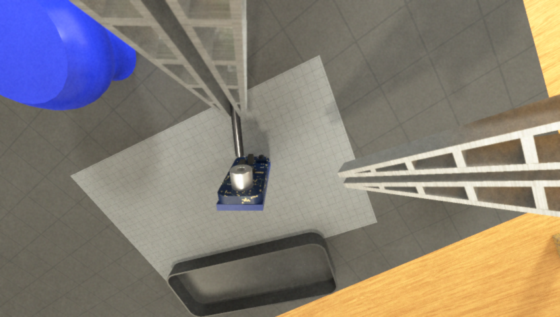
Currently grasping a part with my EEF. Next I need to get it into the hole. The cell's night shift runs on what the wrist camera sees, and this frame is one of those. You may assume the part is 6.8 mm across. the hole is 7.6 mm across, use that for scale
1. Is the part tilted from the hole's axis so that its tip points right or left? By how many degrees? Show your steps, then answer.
Tip at (239, 156)
30 mm back along its center line: (235, 119)
If it were straight, that would be at (236, 119)
The difference has a component of 0.0 px left
At about 1.35 px/mm, that's 0.0 / 1.35 = 0.0 mm
Its back end leans asin(0.0 / 30) = 0° that way
Answer: 0°
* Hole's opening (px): (240, 169)
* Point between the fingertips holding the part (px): (236, 109)
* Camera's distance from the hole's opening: 18.1 cm
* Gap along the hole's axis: 11.5 mm
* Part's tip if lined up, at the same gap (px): (239, 156)
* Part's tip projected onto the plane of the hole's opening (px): (241, 169)
